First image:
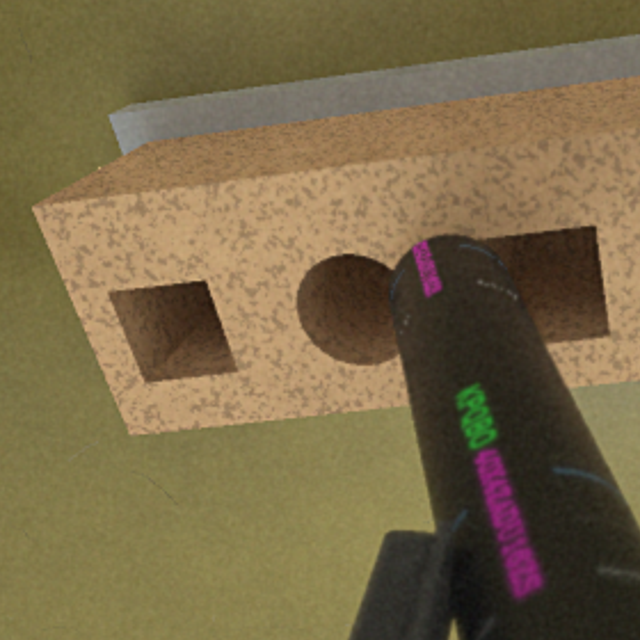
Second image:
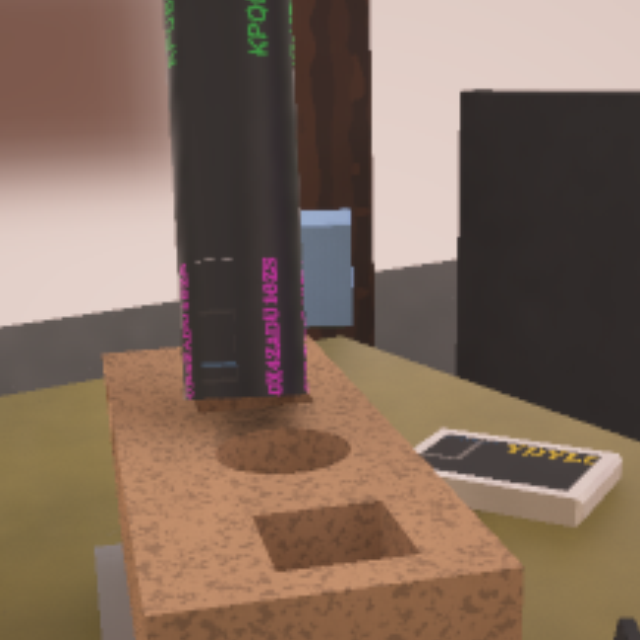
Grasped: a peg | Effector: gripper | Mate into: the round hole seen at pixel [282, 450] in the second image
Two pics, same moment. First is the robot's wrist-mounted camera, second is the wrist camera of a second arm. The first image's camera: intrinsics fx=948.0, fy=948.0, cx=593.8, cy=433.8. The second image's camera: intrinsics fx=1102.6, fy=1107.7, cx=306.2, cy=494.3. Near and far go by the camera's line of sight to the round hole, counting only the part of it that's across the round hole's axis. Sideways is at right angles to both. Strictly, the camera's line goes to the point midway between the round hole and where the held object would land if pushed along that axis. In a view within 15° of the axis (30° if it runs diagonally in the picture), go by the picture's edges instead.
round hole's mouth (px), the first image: [356, 311]
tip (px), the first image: [450, 293]
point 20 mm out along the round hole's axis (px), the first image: [326, 362]
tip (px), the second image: [246, 396]
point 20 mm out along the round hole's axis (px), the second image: [276, 320]
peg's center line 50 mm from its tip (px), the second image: [231, 83]
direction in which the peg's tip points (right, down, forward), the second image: [0.04, 0.99, 0.10]
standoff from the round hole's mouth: 4 mm
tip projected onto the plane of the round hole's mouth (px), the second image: [247, 417]
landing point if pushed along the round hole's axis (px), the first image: [453, 285]

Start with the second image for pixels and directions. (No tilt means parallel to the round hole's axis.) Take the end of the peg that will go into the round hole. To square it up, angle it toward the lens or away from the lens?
Away from the lens

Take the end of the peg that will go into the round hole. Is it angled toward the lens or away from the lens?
Toward the lens

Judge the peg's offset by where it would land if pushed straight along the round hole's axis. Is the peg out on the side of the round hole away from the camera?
Yes

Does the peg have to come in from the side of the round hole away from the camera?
Yes

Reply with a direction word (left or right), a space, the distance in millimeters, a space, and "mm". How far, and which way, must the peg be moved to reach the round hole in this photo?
right 5 mm

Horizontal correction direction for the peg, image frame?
right
